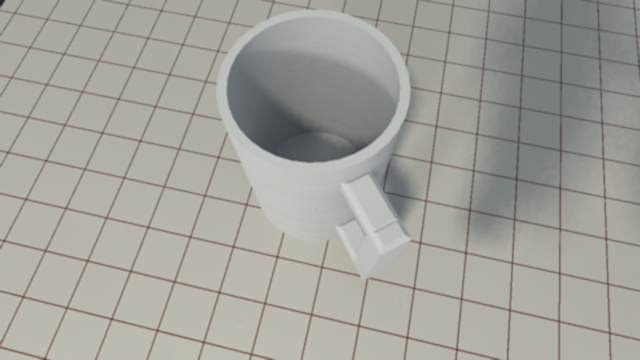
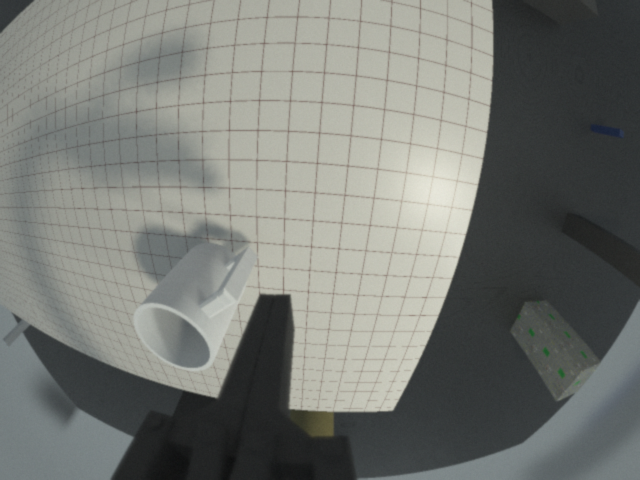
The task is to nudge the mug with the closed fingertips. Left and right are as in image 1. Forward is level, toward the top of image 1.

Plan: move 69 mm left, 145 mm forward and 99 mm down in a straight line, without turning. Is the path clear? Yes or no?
No
